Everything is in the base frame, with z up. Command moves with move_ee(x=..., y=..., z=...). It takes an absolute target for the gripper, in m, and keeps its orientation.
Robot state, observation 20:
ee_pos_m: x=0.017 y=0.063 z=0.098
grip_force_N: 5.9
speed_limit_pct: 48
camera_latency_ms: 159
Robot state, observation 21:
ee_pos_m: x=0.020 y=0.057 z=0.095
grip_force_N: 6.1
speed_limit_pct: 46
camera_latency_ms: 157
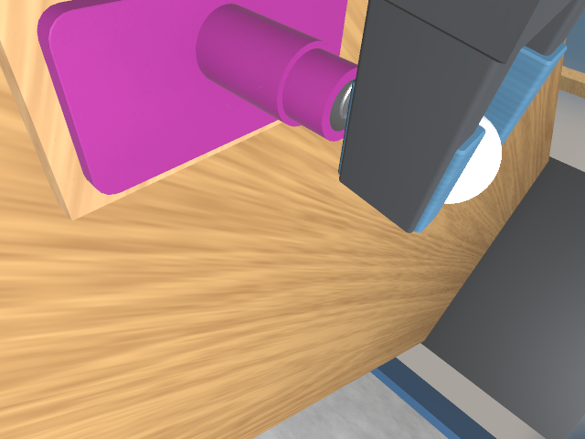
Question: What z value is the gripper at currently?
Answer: 0.095

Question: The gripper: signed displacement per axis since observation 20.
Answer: x=0.003 y=-0.006 z=-0.003

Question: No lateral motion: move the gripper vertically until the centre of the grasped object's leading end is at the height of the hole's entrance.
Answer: move_ee(x=0.020, y=0.057, z=0.092)

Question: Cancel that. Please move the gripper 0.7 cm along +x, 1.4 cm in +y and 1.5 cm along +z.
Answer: move_ee(x=0.027, y=0.071, z=0.110)
